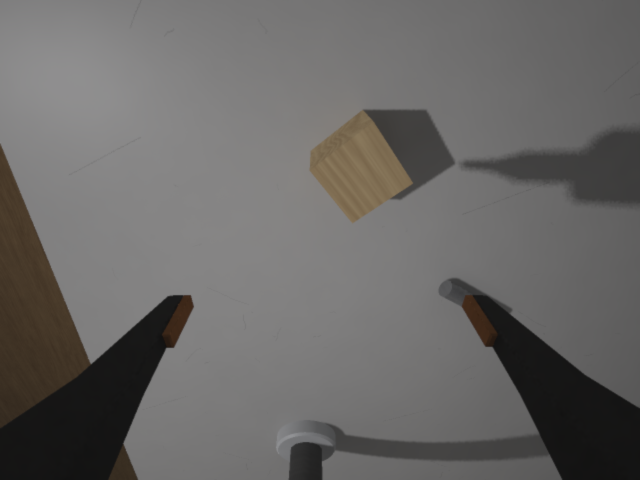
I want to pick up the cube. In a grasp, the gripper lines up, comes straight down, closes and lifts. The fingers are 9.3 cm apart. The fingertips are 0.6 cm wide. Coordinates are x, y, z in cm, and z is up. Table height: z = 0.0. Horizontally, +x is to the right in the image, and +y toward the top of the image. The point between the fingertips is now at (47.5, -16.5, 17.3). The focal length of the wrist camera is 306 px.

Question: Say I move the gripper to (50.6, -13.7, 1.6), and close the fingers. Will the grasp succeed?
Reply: No.
